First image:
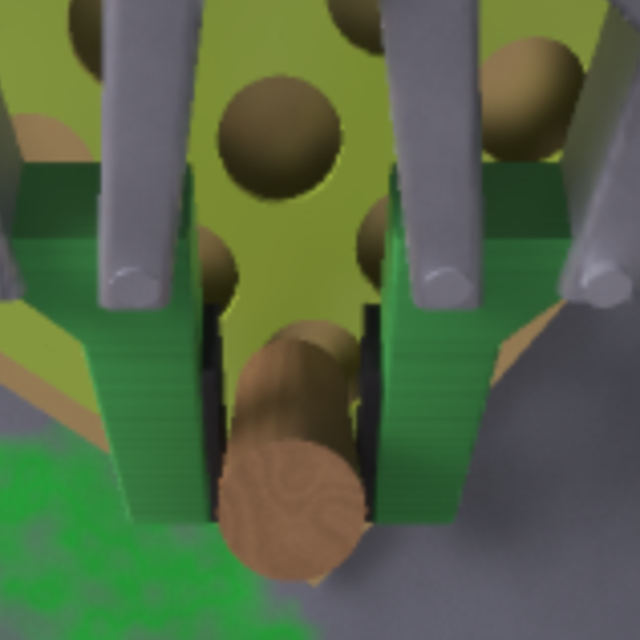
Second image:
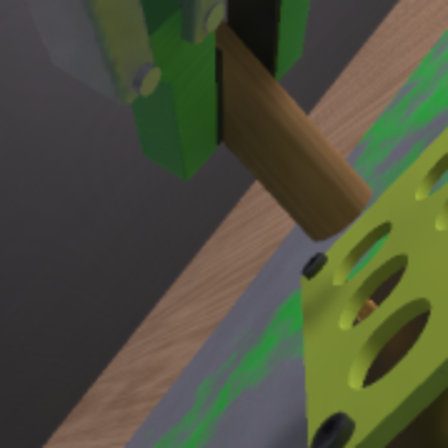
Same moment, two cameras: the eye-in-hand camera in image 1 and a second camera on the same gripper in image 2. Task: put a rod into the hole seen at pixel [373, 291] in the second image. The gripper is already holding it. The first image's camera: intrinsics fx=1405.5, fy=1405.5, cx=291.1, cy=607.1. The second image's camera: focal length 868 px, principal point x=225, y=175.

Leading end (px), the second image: x=341, y=214
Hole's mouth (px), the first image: x=415, y=246
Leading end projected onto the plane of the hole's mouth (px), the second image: x=370, y=241
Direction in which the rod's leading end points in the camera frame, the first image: [0.00, -0.37, 0.93]
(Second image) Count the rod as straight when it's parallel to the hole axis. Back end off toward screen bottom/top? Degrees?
Toward screen top, 5.7°
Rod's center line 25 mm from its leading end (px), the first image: x=291, y=439
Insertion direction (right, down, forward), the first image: [-0.02, -0.51, 0.86]
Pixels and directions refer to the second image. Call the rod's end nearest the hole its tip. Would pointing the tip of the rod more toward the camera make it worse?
No
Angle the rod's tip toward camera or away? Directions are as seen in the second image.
toward
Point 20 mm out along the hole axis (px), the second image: x=287, y=214
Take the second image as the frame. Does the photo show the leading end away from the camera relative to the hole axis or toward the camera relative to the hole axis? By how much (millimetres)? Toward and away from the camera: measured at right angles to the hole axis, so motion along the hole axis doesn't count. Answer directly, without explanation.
24.7 mm away
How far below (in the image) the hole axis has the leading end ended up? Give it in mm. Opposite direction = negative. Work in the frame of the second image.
-6.6
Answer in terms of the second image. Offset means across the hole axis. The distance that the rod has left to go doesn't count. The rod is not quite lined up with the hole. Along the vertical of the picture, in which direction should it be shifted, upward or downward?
Downward
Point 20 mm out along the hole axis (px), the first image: x=431, y=292
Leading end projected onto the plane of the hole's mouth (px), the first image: x=290, y=372
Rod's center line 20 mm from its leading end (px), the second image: x=275, y=141
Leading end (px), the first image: x=291, y=393
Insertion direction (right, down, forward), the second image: [0.74, 0.67, 0.07]
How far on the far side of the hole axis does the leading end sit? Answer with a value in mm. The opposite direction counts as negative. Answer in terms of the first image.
14.7
